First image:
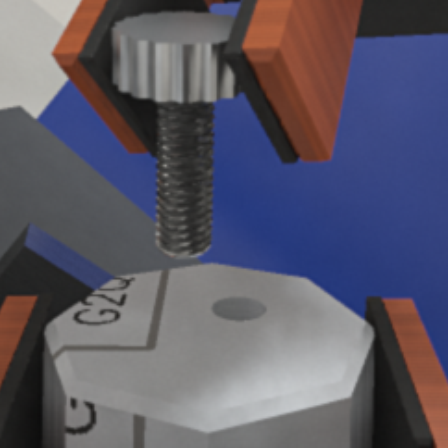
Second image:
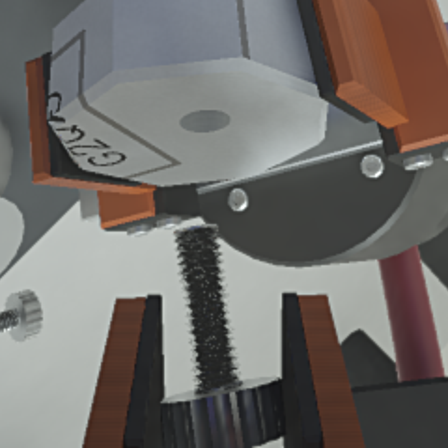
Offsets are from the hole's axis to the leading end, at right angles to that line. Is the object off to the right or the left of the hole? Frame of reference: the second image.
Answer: It's off to the left.
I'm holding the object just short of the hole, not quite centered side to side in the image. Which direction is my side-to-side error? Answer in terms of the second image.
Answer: Leftward.
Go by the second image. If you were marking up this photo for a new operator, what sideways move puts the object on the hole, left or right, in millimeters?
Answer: Right, 2.7 mm
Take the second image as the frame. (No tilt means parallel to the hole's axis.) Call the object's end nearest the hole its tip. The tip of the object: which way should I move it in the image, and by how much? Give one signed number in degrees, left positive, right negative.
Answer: -5°
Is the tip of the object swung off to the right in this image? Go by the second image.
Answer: No.
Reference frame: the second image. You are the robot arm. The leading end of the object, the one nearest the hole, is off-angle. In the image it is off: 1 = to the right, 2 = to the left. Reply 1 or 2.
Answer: 2
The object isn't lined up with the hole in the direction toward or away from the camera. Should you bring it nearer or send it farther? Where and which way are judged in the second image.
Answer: Nearer
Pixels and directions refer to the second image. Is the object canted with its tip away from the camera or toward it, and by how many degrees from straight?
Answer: Tip toward the camera, 10°
